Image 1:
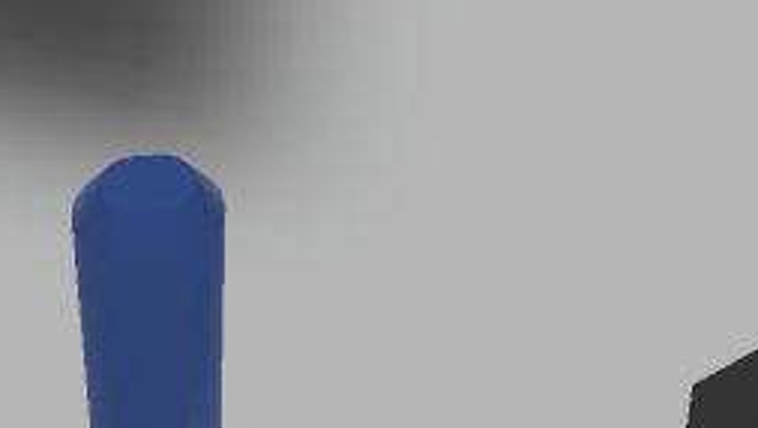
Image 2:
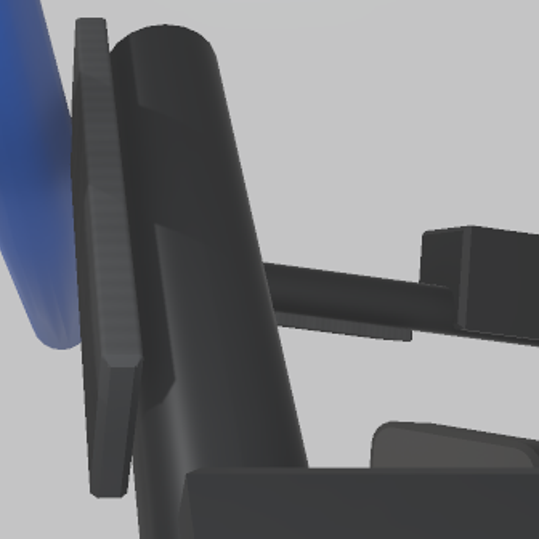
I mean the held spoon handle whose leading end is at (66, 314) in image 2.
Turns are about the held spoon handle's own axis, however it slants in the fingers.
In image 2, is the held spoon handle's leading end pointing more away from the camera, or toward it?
away

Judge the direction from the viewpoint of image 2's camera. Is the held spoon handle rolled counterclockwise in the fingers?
no

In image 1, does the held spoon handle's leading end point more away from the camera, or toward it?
toward

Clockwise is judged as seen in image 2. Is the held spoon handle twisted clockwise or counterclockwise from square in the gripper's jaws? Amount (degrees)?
19° clockwise
